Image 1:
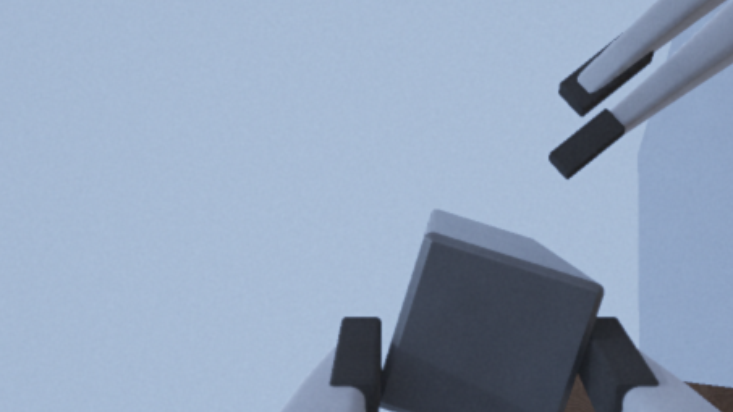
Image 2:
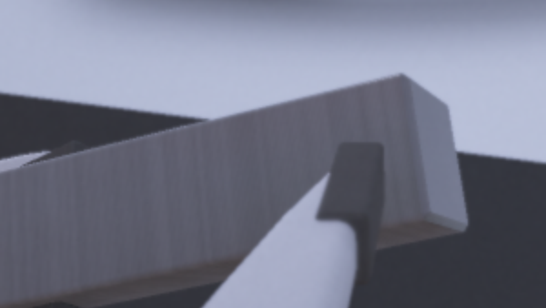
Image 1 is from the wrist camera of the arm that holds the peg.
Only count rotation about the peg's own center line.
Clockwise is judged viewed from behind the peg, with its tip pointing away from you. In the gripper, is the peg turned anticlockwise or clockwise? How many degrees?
Clockwise, 17 degrees
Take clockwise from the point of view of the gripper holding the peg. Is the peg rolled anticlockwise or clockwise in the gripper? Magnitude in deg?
Clockwise, 17 degrees
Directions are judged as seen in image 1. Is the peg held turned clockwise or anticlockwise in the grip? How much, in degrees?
Clockwise, 17 degrees
